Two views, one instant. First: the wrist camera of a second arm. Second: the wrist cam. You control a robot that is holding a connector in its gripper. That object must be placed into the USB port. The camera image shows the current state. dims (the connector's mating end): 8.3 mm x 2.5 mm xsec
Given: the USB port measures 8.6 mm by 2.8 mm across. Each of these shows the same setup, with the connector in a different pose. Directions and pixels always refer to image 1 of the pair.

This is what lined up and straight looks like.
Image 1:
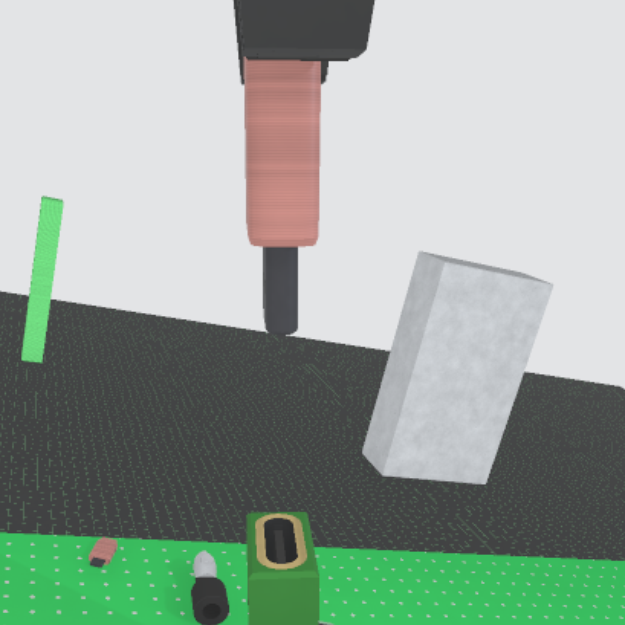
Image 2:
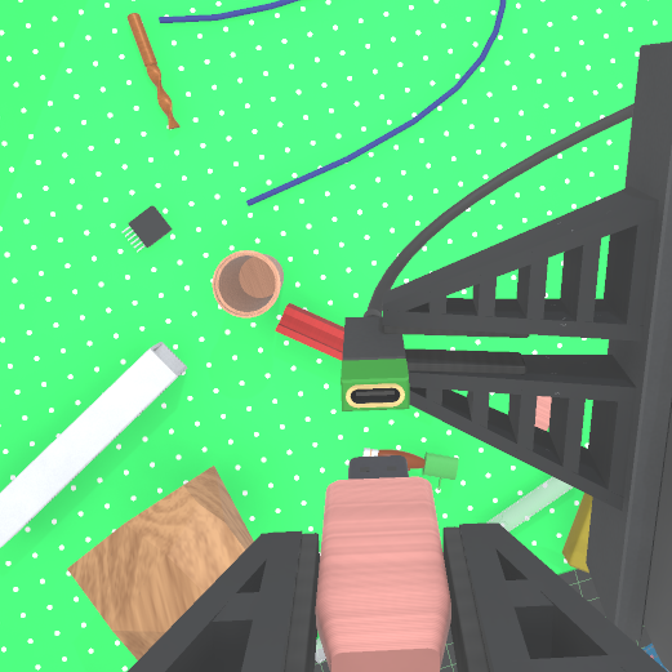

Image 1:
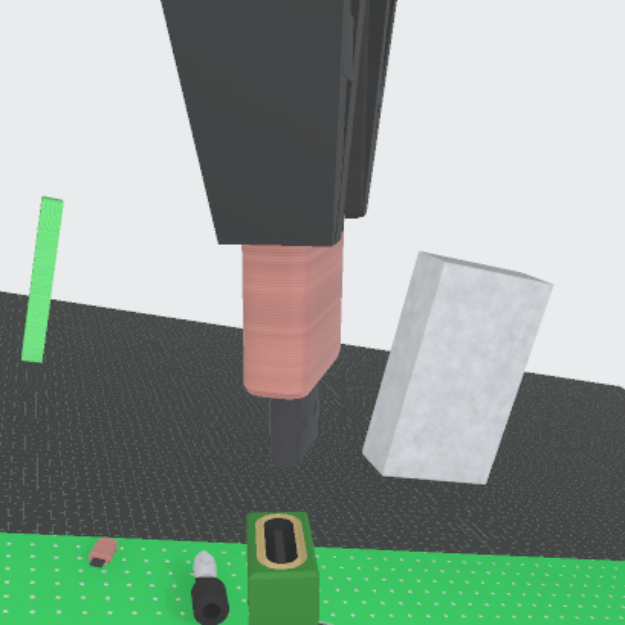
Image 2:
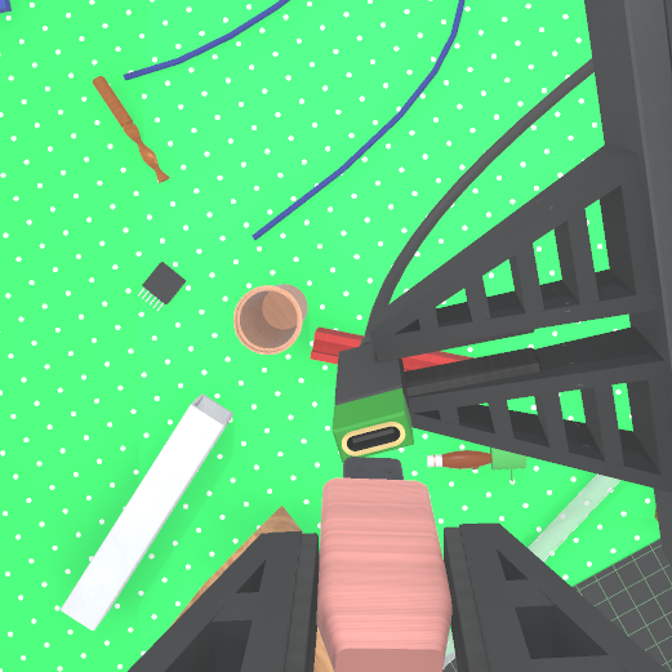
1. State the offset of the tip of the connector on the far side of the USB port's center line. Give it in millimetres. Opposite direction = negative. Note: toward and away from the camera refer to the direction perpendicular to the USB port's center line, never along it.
0.0

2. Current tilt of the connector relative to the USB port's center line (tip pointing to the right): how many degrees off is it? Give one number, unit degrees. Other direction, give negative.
0

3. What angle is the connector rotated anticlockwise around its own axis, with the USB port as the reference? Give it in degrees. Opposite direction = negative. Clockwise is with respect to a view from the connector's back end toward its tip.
-20

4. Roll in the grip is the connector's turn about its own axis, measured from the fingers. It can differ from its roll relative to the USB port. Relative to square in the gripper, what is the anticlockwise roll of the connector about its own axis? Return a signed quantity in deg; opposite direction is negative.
-6
